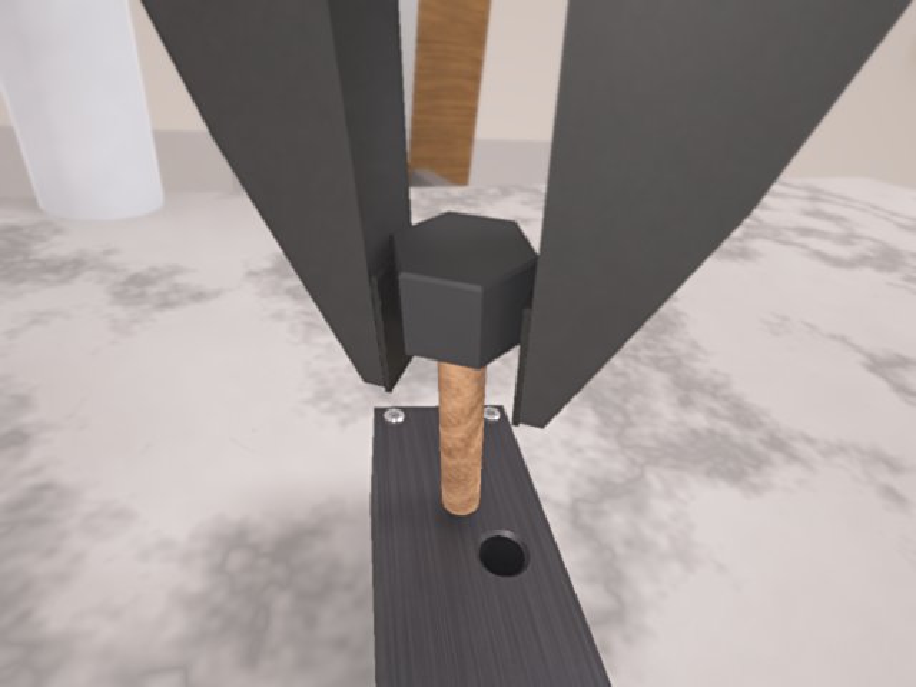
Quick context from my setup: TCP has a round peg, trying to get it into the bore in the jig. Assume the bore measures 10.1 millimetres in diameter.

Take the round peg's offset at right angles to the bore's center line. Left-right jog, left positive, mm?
-11.5 mm
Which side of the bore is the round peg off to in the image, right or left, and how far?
Left, 11.5 mm
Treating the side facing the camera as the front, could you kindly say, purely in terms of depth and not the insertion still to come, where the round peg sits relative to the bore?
Behind it
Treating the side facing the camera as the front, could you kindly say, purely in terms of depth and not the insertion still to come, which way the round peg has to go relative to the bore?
Toward the front
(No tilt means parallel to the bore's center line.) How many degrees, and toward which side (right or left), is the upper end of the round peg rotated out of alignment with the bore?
5° to the left
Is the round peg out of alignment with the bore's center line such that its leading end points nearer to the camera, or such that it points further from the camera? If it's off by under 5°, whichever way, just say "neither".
Further
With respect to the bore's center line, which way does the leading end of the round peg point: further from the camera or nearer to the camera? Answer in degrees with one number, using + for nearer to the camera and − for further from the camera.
-10
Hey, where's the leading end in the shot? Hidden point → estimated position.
(461, 499)
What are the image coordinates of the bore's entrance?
(502, 552)
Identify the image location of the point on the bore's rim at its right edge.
(525, 558)
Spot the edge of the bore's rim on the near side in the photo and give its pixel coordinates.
(499, 572)
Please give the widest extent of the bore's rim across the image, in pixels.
48
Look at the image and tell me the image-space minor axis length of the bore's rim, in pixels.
39
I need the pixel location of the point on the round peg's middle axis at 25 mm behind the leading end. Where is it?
(461, 429)
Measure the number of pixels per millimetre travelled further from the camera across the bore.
3.9
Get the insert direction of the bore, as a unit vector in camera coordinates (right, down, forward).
[-0.12, 0.85, 0.52]
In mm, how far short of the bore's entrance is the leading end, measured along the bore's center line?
3.6 mm
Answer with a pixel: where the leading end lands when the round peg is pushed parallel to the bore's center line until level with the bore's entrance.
(459, 510)
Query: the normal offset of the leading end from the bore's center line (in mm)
14.1
